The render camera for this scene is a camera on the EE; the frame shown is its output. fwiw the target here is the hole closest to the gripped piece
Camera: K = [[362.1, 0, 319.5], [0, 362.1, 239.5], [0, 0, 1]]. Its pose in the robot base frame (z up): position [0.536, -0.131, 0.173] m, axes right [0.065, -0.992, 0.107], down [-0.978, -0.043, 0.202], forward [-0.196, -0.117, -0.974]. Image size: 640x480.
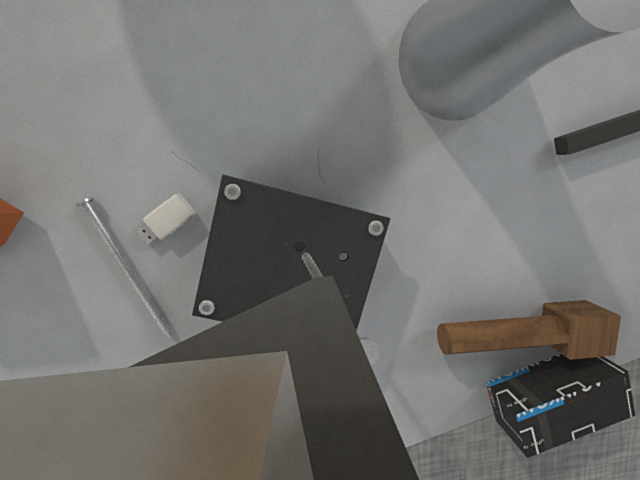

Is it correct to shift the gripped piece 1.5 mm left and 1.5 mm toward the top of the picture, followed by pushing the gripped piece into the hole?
No. Tilt the gripped piece's tail end 6 deg left and 4 deg toward the top of the picture, pivoting on its tip. Then make that move, and push it straight in.
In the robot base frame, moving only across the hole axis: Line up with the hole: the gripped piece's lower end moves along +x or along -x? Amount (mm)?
+x, 1.4 mm
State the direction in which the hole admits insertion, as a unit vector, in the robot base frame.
[0.00, 0.00, -1.00]
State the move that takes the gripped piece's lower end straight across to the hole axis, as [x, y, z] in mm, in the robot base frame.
[1.4, 1.6, 0.0]
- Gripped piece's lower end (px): (303, 252)
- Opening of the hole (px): (299, 247)
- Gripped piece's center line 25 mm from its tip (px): (316, 274)
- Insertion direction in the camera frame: [-0.11, -0.20, 0.97]
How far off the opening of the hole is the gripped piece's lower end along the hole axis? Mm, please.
Unclear from nearly end-on: about 1 to 17 mm. A look from the side would settle it.
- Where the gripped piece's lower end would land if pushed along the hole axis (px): (303, 250)
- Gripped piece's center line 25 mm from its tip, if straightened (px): (308, 270)
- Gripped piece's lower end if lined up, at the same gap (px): (300, 249)
